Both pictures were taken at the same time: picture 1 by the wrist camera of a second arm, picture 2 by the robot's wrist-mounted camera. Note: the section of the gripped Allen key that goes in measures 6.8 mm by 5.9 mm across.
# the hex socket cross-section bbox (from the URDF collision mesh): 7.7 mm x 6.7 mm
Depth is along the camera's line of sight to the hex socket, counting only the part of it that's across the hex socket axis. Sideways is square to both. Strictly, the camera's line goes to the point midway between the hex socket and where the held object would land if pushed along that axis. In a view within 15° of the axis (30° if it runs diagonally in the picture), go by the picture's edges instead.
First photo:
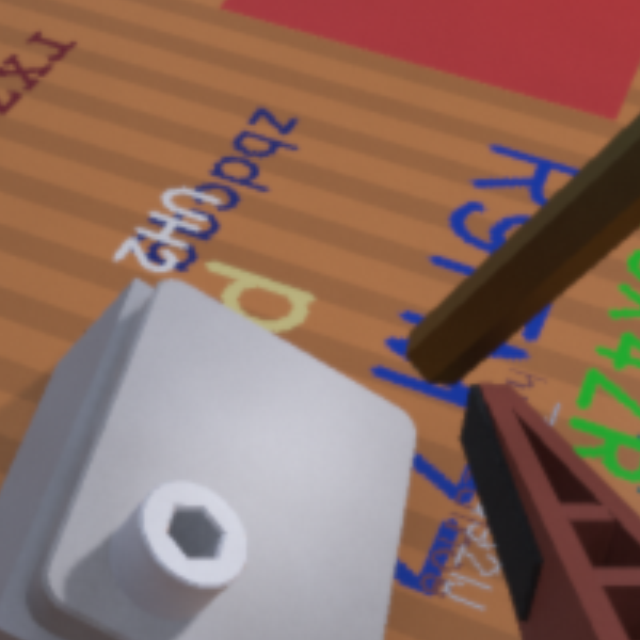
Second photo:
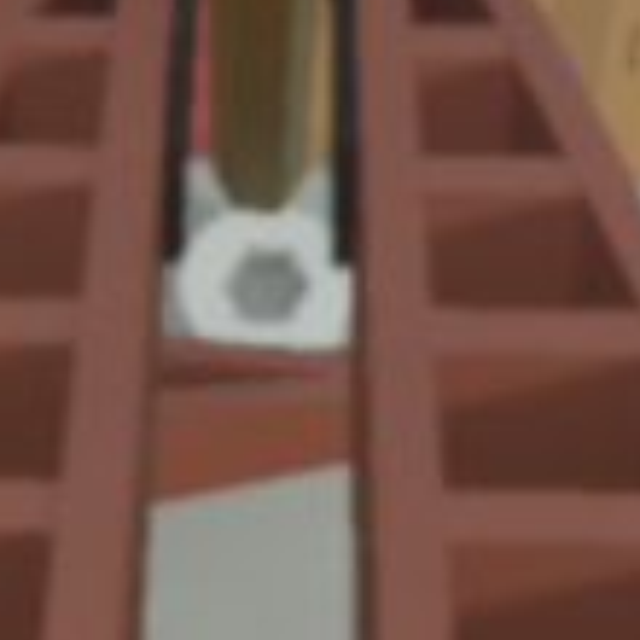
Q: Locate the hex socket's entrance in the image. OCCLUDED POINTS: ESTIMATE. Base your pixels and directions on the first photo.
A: [196, 532]

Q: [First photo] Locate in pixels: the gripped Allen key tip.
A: [429, 361]

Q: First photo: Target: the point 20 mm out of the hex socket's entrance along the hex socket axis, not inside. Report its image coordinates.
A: [280, 444]

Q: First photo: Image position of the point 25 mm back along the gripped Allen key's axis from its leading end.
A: [618, 190]

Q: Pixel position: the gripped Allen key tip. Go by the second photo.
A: [259, 176]

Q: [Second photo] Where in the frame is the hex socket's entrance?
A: [264, 283]

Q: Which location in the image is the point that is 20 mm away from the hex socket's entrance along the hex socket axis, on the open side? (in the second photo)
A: [276, 214]

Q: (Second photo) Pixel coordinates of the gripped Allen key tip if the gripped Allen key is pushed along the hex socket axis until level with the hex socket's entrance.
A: [238, 328]

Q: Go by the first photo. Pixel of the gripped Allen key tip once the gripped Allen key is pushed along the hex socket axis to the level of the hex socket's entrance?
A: [221, 561]

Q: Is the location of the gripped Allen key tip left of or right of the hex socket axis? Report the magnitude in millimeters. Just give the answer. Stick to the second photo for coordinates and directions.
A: Left, 1.7 mm

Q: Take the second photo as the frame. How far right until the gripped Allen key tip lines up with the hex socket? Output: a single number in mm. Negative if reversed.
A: 1.7

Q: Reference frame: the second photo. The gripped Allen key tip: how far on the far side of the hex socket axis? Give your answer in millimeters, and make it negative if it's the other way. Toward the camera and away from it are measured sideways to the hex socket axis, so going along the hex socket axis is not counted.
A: -4.4
